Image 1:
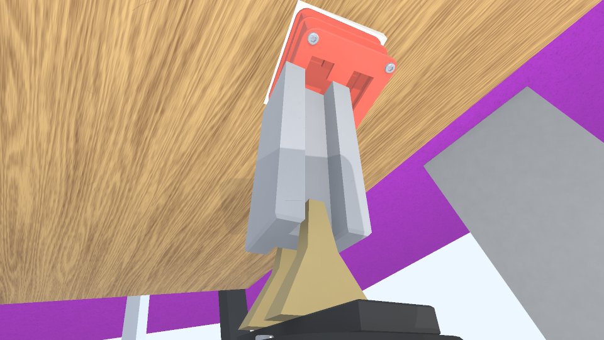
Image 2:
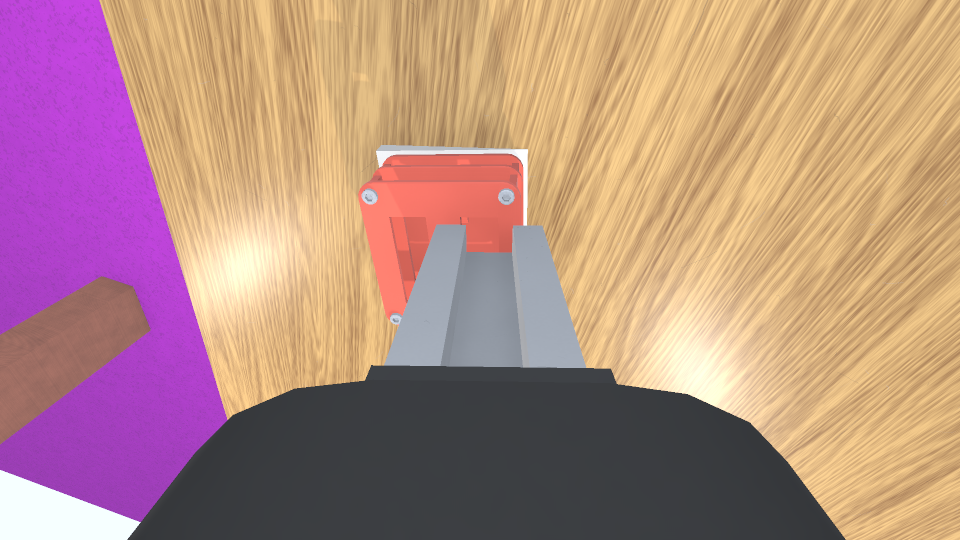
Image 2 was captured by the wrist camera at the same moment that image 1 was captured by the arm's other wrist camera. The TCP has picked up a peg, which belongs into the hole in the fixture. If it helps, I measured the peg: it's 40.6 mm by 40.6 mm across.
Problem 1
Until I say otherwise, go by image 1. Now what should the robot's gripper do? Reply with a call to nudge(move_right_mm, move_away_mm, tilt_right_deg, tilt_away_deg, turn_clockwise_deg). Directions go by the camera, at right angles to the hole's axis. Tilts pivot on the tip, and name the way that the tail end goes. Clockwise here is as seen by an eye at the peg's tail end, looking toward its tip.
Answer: nudge(15.7, 10.1, 9, -3, -2)
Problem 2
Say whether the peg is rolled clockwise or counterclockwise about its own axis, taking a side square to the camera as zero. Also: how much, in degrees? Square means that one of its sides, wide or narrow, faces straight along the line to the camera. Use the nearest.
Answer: 25° clockwise
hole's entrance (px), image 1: (328, 97)
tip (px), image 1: (304, 99)
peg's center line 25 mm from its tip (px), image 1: (304, 127)
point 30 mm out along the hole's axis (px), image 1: (338, 125)
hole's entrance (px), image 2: (448, 263)
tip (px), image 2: (489, 271)
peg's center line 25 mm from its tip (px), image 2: (488, 302)
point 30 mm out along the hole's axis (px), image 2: (433, 307)
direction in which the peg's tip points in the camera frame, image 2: [0.01, -0.44, 0.90]
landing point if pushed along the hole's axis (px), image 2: (491, 260)
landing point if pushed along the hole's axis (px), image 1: (302, 92)
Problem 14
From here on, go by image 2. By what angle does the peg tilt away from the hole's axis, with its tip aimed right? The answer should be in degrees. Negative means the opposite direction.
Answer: -3
